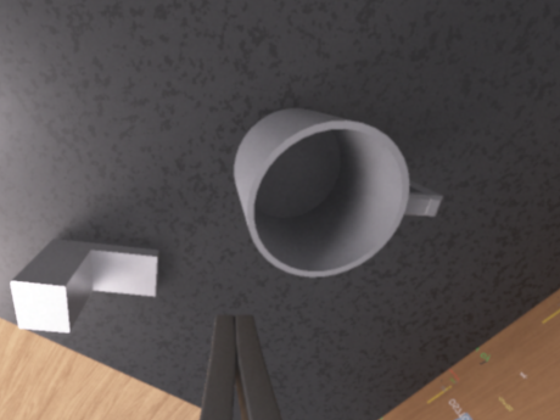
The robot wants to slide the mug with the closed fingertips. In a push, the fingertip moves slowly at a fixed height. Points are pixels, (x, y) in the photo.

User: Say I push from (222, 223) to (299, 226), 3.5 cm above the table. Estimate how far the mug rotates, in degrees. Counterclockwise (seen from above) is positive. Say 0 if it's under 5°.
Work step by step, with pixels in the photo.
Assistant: In the photo, it goes mostly right.
The center of mass is at (309, 182).
The push's line passes below the center of mass.
Pushing right, below the center of mass, turns it counterclockwise.
Answer: 34
